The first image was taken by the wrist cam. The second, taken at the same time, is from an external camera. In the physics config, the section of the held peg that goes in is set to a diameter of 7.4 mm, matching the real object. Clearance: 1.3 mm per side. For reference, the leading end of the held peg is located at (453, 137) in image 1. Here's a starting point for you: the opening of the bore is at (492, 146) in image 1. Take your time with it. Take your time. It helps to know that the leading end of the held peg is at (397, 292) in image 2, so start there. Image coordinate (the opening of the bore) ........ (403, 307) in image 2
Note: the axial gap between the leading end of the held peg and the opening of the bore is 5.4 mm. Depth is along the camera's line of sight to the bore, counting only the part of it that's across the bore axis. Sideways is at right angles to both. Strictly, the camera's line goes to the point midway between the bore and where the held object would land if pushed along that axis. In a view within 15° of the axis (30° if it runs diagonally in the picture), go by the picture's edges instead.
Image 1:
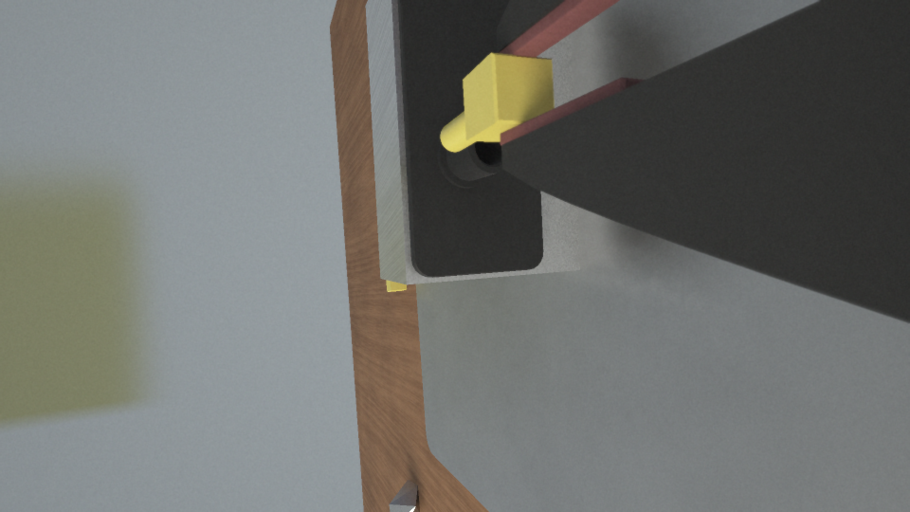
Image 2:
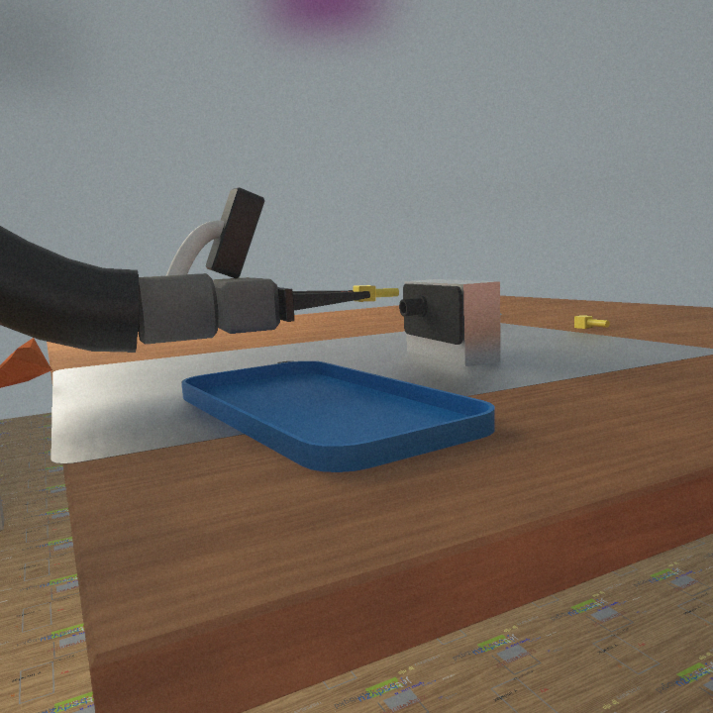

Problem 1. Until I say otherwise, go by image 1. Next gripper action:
Shift the held peg 7 mm toward the bottom of the picture and 12 mm away from the viewer. Then slide it straight in.
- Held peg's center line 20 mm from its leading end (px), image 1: (485, 116)
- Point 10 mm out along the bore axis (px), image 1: (509, 139)
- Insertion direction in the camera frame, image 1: [-0.38, -0.01, 0.92]
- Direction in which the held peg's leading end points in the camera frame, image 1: [-0.35, 0.00, 0.94]
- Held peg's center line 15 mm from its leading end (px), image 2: (381, 292)
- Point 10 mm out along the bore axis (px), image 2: (392, 308)
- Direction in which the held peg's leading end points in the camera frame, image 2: [0.92, -0.07, 0.39]
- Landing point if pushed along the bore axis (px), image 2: (402, 291)
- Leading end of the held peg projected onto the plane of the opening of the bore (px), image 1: (446, 141)
